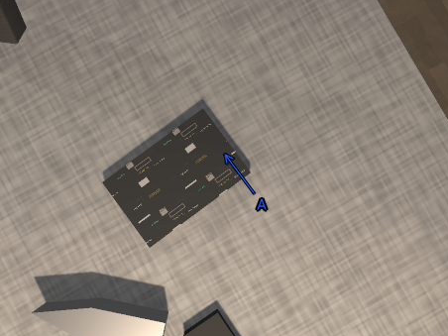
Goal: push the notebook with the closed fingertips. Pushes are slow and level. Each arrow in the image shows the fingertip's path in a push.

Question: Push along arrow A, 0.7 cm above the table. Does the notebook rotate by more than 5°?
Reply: Yes

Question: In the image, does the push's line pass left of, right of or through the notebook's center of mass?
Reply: Right of it

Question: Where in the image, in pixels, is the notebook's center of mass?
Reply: (177, 177)

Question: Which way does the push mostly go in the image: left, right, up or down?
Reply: up

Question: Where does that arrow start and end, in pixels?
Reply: From (253, 193) to (225, 154)
